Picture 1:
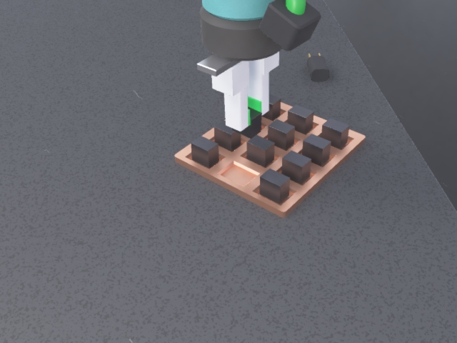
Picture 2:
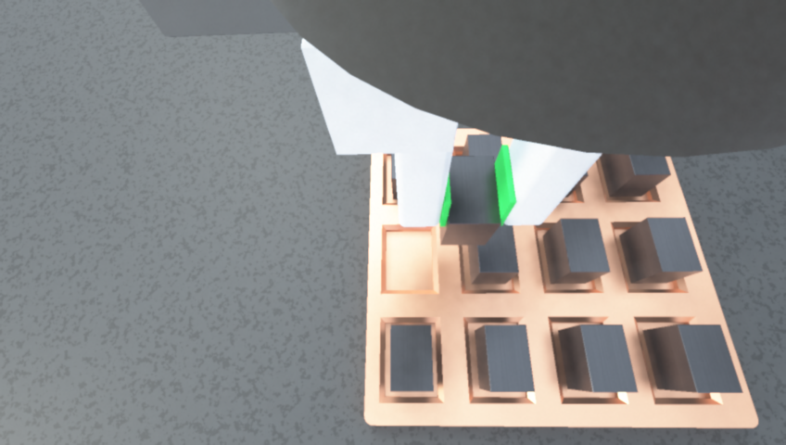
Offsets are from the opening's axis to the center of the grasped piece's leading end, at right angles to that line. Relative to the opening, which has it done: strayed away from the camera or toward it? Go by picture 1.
away

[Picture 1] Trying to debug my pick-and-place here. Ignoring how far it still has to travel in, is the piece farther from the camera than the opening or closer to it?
Farther

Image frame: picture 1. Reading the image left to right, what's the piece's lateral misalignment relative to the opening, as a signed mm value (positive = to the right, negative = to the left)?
+7.6 mm

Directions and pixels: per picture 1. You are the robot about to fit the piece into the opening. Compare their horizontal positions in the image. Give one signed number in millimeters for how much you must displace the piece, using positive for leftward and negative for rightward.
+7.6 mm
